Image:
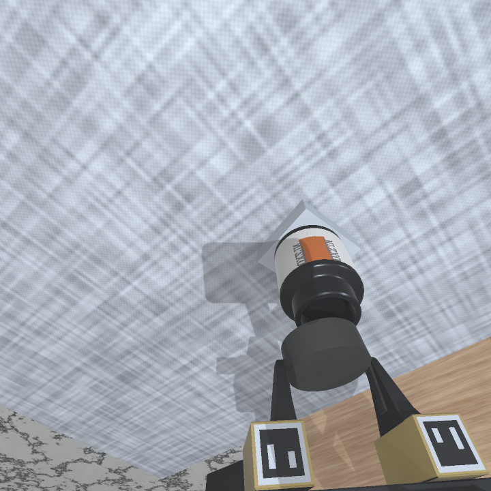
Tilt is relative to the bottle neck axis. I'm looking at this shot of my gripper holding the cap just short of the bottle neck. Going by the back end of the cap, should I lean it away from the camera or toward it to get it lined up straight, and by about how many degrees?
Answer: Toward the camera, 9.8°
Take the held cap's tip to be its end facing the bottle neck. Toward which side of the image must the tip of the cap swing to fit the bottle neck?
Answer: Right
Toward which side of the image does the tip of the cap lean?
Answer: Left
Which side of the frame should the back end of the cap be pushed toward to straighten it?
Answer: Left
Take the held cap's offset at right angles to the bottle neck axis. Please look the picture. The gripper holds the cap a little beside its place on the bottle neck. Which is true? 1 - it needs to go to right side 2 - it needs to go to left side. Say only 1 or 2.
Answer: 1
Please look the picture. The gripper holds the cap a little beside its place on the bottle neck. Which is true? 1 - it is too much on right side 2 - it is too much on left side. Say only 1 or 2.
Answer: 2
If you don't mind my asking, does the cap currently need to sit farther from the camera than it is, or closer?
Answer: closer
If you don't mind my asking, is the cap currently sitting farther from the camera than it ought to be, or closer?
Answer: farther
